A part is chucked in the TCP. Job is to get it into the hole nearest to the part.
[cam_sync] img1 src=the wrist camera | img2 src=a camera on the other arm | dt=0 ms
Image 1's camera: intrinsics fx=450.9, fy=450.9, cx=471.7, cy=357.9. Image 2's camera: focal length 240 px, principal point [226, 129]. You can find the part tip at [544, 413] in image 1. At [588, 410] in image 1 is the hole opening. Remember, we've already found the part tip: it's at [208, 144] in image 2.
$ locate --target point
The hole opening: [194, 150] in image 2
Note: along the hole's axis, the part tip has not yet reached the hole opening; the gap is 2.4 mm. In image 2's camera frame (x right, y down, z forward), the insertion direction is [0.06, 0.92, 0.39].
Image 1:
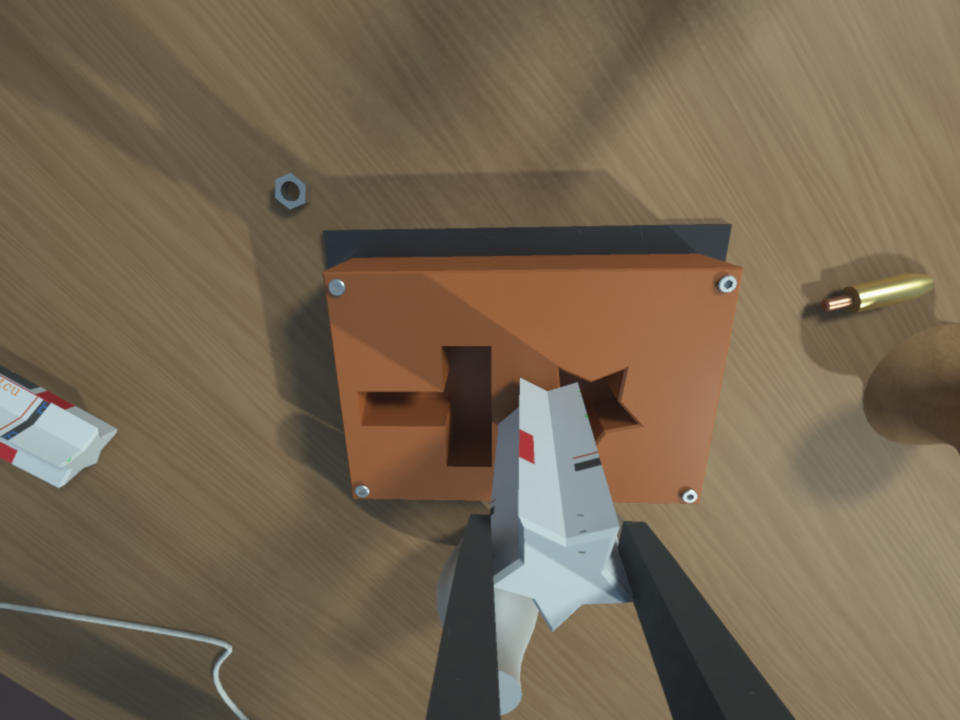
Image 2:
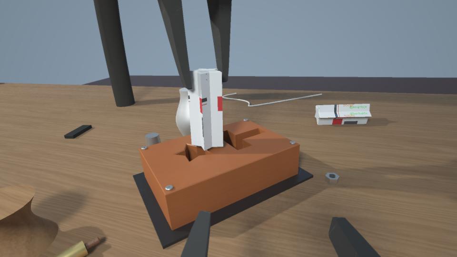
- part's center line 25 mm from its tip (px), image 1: [547, 446]
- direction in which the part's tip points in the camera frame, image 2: [0.01, 0.93, 0.36]
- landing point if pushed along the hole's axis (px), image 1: [543, 410]

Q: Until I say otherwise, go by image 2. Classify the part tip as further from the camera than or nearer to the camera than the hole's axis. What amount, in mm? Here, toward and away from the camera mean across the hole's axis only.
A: further, 7.2 mm

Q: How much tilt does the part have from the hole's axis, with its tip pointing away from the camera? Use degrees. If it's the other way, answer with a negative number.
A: -1

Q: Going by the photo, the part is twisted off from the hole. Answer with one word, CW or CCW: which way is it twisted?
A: CW

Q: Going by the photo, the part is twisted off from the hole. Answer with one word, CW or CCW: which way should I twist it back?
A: CCW
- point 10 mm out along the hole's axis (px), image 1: [593, 422]
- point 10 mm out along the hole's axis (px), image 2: [193, 142]

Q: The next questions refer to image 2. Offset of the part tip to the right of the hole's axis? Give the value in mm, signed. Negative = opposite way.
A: 16.5

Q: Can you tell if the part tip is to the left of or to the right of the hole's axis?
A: right
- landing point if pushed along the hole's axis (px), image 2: [208, 146]

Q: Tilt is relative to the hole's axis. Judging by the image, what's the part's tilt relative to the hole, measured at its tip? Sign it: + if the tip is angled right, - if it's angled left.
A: -3°

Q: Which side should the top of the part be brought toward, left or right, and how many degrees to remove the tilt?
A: Left, 3°

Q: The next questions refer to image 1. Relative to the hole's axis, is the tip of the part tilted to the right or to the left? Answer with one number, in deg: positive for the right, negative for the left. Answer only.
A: 3

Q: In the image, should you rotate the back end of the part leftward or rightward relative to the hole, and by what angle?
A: Rightward, 3°
